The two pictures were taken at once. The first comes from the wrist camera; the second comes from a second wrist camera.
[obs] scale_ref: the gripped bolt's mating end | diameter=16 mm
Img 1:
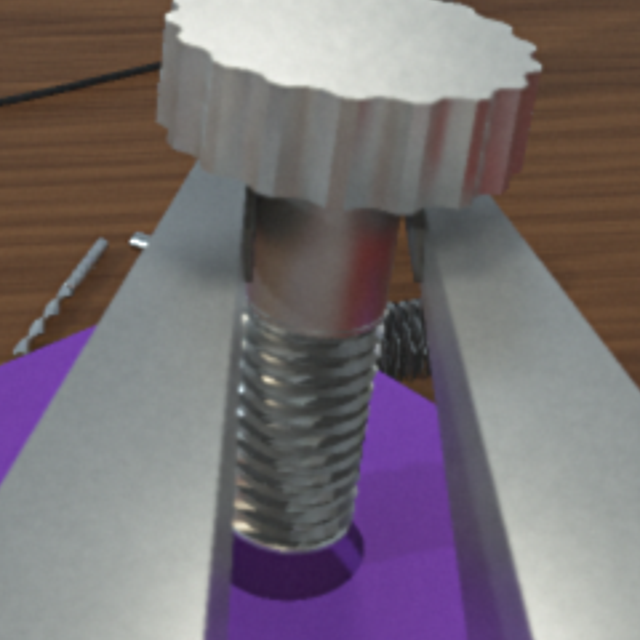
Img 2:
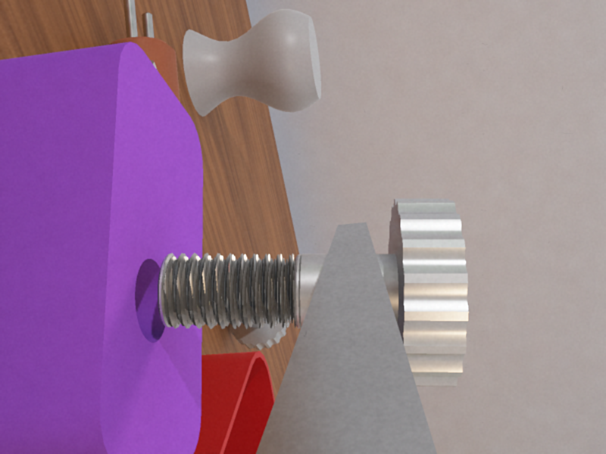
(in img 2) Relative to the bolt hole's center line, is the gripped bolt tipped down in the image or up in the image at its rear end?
down
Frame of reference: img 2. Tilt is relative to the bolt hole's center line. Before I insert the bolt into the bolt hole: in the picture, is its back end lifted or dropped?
Dropped
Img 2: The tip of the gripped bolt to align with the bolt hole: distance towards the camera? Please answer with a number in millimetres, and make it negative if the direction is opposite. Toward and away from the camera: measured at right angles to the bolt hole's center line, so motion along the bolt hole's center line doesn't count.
1.8
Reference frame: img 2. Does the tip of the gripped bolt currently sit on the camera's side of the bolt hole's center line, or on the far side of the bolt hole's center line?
far side
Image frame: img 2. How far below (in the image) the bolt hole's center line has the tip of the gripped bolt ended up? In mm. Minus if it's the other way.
-1.8
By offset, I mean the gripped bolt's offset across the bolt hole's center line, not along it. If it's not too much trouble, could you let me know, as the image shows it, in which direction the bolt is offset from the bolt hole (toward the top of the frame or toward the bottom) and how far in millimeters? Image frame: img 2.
Toward the top of the frame, 1.8 mm
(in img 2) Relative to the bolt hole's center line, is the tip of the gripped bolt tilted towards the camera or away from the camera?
towards
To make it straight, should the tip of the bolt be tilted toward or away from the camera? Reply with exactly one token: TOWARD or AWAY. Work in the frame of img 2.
AWAY
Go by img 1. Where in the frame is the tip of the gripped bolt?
(284, 513)
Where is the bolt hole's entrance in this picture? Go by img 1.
(288, 546)
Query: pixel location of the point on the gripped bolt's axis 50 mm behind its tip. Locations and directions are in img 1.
(342, 112)
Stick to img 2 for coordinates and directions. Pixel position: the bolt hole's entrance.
(152, 300)
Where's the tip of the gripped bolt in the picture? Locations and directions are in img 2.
(167, 290)
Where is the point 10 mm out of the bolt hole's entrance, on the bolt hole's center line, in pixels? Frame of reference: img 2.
(198, 296)
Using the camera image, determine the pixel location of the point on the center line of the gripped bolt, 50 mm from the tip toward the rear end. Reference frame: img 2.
(405, 291)
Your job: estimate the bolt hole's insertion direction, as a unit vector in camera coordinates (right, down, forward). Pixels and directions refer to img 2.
[-0.99, 0.09, 0.14]
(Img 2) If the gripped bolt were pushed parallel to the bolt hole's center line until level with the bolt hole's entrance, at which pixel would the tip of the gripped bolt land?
(155, 291)
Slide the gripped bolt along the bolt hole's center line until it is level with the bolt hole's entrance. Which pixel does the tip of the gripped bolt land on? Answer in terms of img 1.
(284, 531)
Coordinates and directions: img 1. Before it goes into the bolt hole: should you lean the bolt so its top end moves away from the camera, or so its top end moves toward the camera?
toward
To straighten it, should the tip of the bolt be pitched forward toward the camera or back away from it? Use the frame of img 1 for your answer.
The tip should be pitched back away from the camera.
